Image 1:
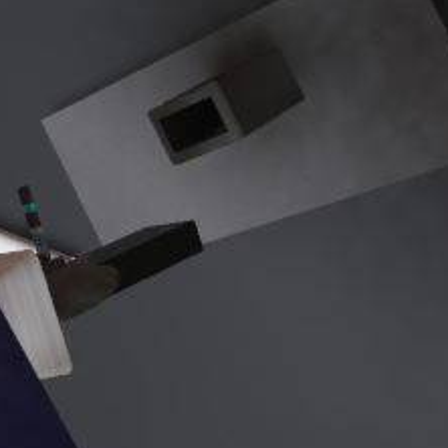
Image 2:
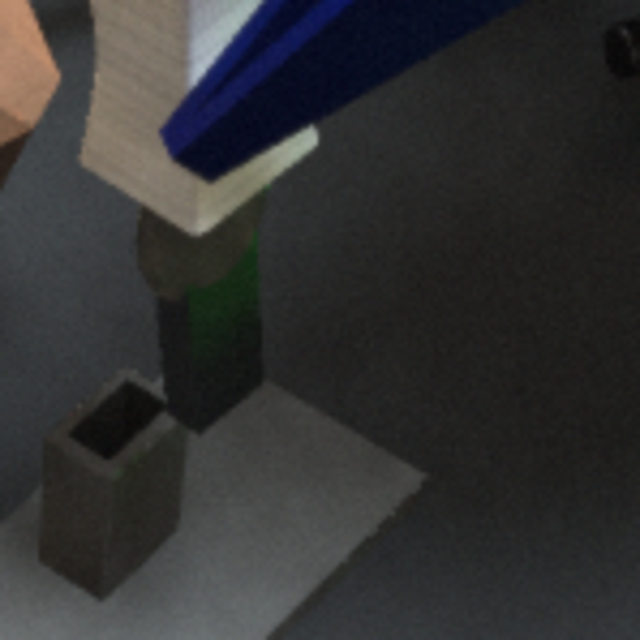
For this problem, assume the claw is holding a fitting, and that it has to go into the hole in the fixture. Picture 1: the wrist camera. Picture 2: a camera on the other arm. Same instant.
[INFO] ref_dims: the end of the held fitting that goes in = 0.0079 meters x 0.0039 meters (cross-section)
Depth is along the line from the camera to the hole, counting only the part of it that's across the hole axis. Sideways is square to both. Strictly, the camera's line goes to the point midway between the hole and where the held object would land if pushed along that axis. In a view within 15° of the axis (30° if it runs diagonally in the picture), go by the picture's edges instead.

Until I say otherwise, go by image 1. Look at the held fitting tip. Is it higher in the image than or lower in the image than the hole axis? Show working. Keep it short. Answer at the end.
Tip at (175, 237), hole at (192, 125)
Gap along the axis ≈ 11.0 mm
Pushed straight in, it lands at (221, 205)
Its miss has a component of 83.3 px down in the image
Scale that way ≈ 7.88 px/mm
Offset = 83.3 / 7.88 = 10.6 mm
Answer: lower
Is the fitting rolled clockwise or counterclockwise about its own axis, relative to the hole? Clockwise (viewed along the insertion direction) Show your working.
Across its tip, its midline runs from (171, 222) to (180, 252)
Matched to the hole, that would run from (169, 222) to (182, 252)
So it's rolled about 7° clockwise
Answer: clockwise
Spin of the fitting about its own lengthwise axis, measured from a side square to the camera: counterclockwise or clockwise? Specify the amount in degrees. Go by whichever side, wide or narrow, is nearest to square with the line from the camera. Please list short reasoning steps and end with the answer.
Across its tip, its midline runs from (171, 222) to (180, 252)
Square to the camera, that would run from (168, 223) to (183, 252)
So it's rolled about 13° clockwise
Answer: clockwise, 13 deg
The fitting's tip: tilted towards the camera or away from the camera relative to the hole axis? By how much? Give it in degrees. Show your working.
If it were straight, the fitting would be seen about 41° from end-on
It's seen about 44° from end-on
Its tail end leans 44 - 41 = 3° away from the camera, so its tip points towards the camera
Answer: towards, 3 deg
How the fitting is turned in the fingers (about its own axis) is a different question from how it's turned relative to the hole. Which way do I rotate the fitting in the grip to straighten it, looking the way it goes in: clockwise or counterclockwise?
clockwise
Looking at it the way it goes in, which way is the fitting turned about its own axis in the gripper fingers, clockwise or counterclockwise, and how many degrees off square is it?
28° counterclockwise
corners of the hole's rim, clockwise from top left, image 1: (157, 119), (210, 95), (228, 131), (174, 153)
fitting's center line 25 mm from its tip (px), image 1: (28, 307)
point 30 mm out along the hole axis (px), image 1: (47, 209)
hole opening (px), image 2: (118, 419)
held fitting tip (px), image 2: (215, 400)
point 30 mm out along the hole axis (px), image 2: (138, 157)
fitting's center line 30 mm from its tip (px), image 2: (196, 119)
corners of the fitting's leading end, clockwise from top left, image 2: (166, 415), (231, 363), (263, 385), (198, 438)
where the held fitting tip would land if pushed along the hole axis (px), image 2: (204, 488)
